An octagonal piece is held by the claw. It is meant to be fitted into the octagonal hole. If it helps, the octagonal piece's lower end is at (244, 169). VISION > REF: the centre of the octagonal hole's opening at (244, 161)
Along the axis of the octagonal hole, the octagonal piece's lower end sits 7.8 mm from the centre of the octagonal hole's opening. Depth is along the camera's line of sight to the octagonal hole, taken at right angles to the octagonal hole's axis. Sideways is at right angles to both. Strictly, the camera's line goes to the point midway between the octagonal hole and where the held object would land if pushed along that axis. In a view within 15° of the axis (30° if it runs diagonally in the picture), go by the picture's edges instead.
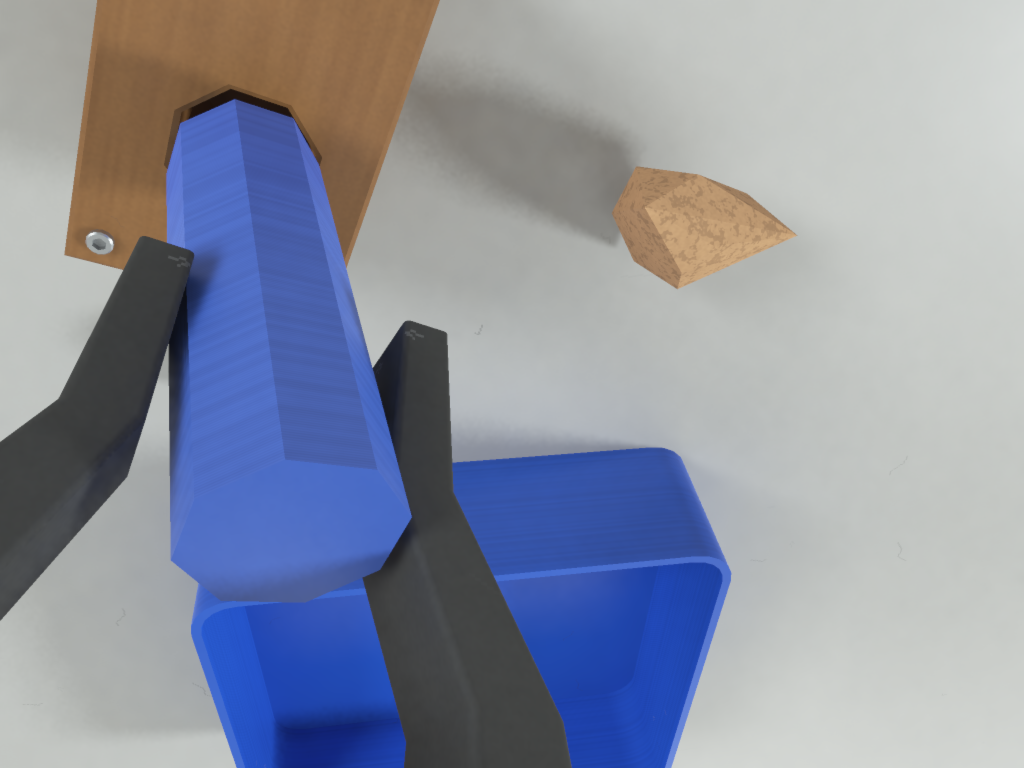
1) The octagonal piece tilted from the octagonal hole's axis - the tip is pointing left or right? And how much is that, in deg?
10 degrees left
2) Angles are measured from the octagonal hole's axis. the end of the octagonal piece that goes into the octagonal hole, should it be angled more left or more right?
right
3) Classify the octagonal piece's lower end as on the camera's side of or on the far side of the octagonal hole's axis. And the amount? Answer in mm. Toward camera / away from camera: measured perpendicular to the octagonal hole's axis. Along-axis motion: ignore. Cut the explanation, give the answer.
2.3 mm to the camera's side
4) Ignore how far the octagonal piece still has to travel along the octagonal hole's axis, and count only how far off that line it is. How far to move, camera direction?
2.3 mm away from the camera.
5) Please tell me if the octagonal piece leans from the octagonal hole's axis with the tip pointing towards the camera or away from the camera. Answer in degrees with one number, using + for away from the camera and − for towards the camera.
-2
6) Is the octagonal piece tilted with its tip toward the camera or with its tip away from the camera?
It's tilted 2° with its tip toward the camera.
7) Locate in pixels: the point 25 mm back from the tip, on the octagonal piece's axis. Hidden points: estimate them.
(257, 259)
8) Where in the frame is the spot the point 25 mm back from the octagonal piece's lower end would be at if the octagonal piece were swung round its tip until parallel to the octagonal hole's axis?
(226, 248)
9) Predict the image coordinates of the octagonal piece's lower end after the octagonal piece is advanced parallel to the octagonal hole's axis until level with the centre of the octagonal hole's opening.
(249, 149)
